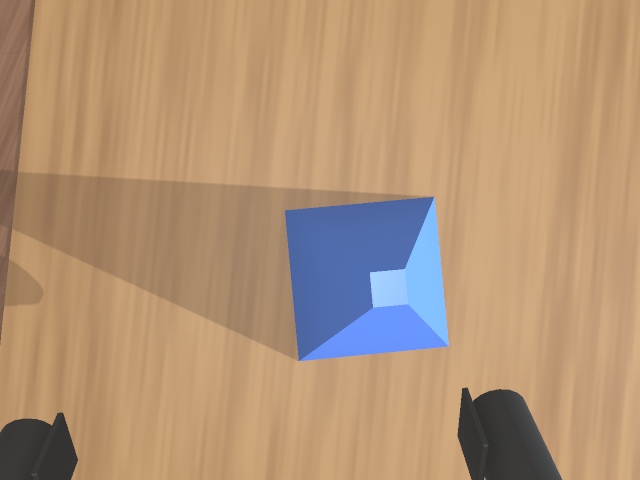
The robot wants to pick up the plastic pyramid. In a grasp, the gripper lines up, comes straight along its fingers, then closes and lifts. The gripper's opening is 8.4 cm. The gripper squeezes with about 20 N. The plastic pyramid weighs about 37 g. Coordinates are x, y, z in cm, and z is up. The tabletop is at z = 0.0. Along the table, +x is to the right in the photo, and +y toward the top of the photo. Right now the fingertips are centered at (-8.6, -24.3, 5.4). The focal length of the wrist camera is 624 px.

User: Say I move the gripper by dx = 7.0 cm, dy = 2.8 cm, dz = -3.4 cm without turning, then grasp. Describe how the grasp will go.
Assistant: A finger hits the plastic pyramid on the way in.
